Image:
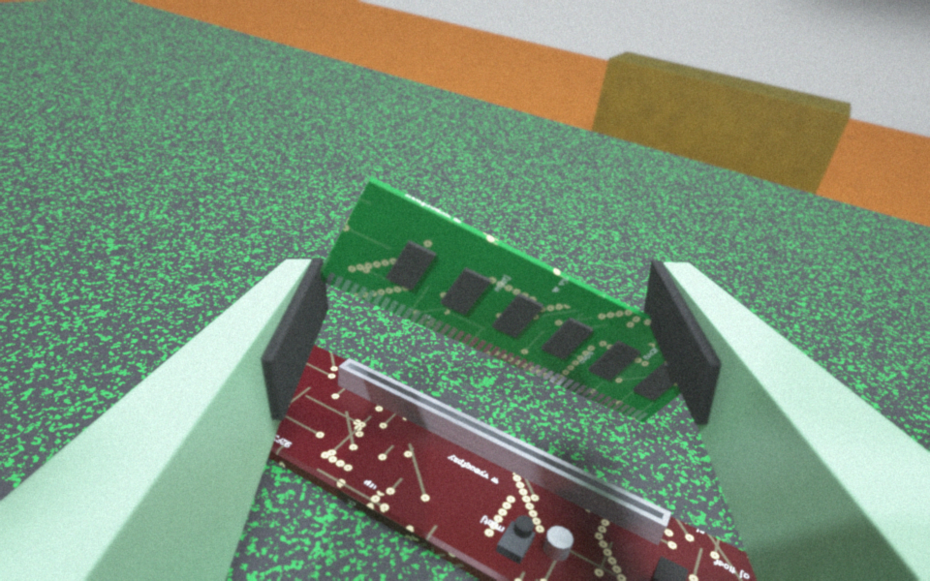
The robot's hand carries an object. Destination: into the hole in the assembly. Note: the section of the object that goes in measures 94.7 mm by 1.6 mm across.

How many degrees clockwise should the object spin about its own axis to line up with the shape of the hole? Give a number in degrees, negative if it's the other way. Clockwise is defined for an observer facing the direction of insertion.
27.9
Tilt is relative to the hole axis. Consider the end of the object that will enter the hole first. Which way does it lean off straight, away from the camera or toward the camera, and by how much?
Away from the camera, 8.3°
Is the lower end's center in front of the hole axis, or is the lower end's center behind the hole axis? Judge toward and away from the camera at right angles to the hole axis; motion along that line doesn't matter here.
behind
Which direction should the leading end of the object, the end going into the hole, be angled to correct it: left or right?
right
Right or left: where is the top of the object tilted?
right
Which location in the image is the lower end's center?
(492, 354)
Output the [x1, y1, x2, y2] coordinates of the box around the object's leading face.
[325, 279, 635, 420]
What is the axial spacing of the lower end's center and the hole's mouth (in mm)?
24.5 mm
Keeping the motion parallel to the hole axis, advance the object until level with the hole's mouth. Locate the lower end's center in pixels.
(478, 427)
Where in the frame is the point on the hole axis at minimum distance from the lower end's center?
(506, 360)
